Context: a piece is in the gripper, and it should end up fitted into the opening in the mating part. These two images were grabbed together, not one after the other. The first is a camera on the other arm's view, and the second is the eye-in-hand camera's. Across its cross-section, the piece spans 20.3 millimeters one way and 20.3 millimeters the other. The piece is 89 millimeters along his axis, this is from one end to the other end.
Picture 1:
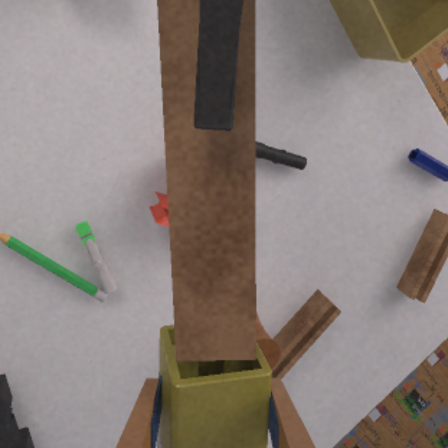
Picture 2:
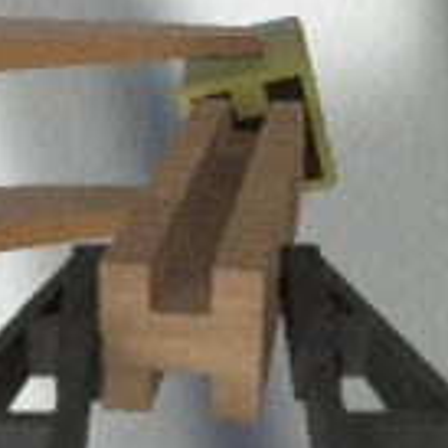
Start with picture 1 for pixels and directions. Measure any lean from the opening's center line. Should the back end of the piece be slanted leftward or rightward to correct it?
It should be slanted rightward.
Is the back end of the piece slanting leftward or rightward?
It slants leftward.
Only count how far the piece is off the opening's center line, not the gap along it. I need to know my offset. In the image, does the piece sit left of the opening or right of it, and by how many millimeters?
Right of it, 1 mm
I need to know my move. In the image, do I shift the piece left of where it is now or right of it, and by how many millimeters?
Left of it, 1 mm
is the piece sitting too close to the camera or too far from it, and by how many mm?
too close to the camera, 2 mm
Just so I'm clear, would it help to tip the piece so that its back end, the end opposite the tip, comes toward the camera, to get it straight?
No
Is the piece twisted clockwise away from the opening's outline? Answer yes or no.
Yes
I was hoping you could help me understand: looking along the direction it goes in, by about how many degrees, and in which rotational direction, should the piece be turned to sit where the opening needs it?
14° counterclockwise
